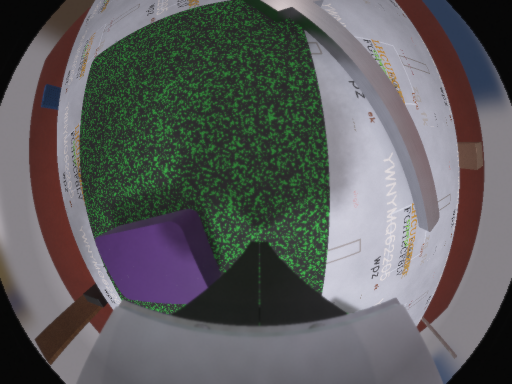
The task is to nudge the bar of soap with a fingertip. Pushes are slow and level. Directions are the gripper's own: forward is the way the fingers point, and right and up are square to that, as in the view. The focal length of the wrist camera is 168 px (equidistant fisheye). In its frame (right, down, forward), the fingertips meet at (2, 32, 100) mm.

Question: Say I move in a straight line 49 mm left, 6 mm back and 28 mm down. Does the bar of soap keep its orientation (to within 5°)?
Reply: No

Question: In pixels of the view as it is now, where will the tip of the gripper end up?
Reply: (191, 275)

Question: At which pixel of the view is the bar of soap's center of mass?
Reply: (151, 261)

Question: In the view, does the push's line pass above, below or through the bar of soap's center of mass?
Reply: Below it

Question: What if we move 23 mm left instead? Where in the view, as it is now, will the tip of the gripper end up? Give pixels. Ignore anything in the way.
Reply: (222, 243)

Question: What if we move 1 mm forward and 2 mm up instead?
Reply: (259, 240)

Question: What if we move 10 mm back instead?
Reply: (259, 254)
